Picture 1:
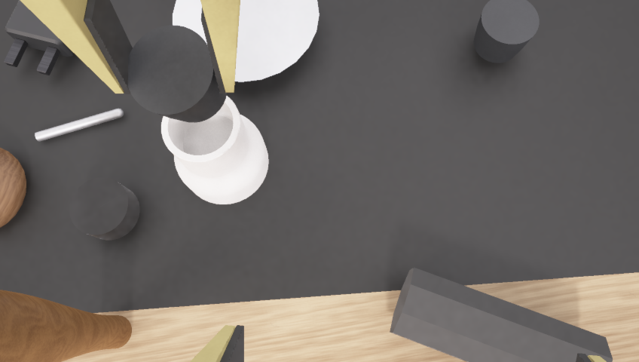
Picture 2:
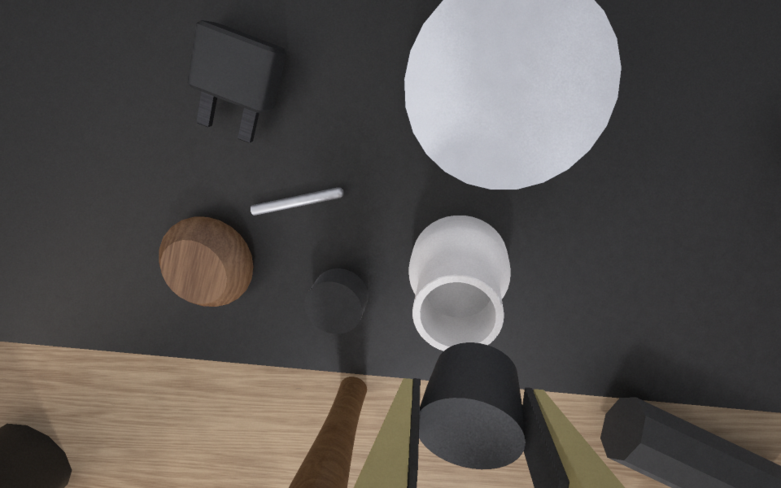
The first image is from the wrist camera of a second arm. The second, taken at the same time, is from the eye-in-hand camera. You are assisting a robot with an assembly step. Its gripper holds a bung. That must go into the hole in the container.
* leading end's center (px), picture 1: (194, 89)
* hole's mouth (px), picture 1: (200, 124)
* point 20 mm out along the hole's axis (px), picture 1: (188, 106)
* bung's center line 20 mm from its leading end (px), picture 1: (174, 73)
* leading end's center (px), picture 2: (476, 372)
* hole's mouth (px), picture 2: (457, 316)
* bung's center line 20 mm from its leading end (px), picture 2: (470, 421)
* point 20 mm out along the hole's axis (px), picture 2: (456, 343)
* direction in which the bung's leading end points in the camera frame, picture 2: [0.25, -0.52, 0.82]
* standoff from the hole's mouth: 35.7 mm
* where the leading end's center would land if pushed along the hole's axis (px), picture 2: (474, 318)
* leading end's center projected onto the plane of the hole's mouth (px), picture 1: (215, 123)
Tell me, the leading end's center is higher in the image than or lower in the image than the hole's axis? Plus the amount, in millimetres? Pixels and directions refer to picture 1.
0.0 mm
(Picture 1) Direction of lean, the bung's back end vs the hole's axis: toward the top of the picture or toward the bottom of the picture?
down
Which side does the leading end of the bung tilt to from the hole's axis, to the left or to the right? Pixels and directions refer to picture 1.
right
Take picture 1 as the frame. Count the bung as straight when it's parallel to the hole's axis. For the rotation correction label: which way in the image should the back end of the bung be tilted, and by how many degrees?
Right, 5°
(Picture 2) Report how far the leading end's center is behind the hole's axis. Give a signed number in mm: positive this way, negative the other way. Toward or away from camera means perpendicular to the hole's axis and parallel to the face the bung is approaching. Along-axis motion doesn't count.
0.8
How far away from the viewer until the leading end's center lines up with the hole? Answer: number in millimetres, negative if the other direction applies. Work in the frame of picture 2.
-0.8
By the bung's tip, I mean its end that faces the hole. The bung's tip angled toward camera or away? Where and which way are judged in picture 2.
toward
